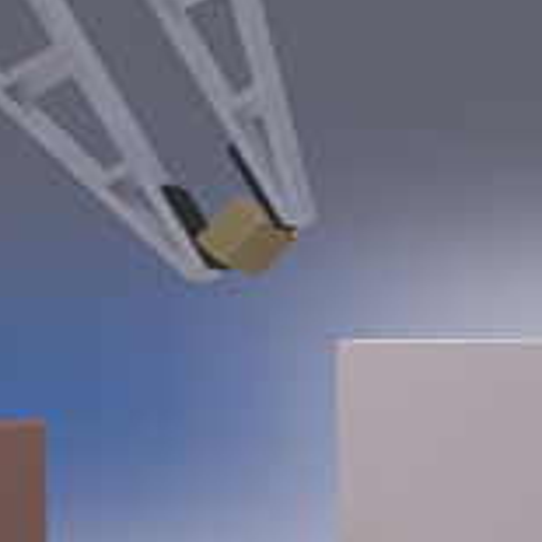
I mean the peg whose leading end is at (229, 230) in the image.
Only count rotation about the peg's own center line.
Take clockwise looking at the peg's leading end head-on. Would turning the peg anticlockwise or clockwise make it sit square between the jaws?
clockwise

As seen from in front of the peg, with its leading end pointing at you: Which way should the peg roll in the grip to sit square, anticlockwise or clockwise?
clockwise
